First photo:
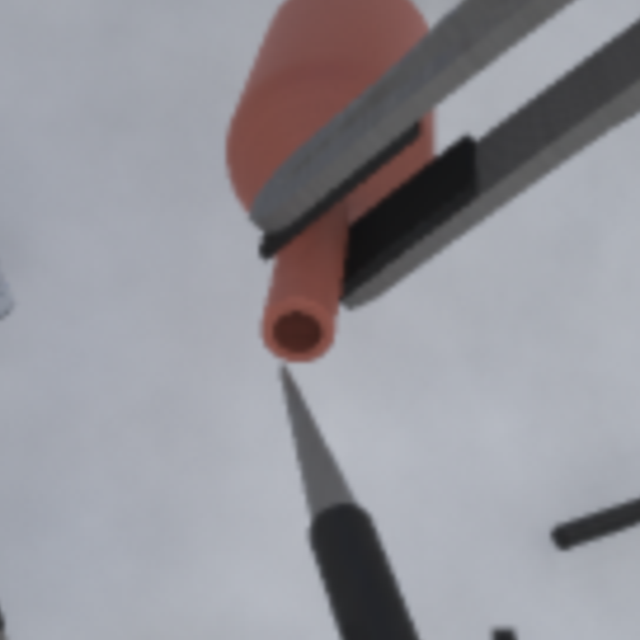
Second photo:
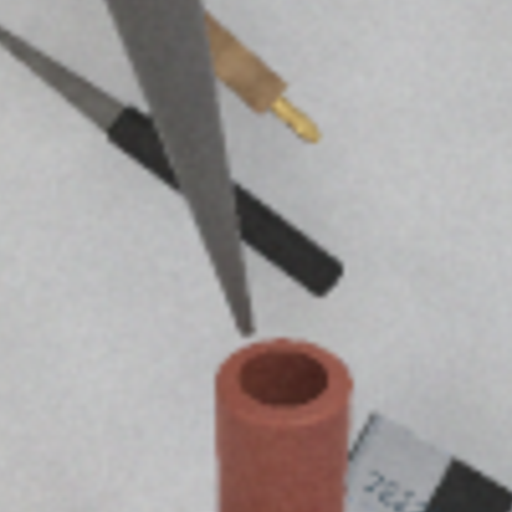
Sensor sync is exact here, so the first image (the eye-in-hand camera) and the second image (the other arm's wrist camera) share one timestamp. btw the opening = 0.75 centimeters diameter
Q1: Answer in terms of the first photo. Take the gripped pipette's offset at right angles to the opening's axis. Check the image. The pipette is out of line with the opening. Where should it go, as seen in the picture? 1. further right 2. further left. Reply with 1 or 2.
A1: 1
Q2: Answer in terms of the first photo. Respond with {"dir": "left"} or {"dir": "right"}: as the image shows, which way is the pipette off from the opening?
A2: {"dir": "left"}
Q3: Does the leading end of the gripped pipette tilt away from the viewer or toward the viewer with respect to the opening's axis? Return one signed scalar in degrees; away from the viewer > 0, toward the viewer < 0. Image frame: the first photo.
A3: +4
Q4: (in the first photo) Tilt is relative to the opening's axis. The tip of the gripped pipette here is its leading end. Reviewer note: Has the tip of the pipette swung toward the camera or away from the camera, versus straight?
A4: The tip has swung 4° away from the camera.
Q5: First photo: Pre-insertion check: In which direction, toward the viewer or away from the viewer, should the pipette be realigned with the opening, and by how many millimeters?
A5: Toward the viewer, 6.7 mm
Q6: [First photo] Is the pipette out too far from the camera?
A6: Yes
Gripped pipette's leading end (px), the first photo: (283, 368)
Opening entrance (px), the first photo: (297, 332)
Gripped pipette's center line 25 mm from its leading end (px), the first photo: (315, 460)
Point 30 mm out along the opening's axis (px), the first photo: (277, 449)
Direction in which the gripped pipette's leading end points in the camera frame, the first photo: [-0.27, -0.63, 0.73]
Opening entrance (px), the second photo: (283, 378)
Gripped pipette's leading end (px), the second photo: (247, 330)
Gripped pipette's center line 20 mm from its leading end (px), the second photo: (200, 161)
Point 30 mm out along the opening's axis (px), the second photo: (288, 46)
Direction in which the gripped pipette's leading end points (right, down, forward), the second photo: [0.17, 0.56, 0.81]
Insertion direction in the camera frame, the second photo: [0.00, 0.74, 0.68]
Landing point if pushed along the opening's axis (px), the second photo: (247, 333)
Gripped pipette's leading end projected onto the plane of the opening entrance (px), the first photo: (283, 367)
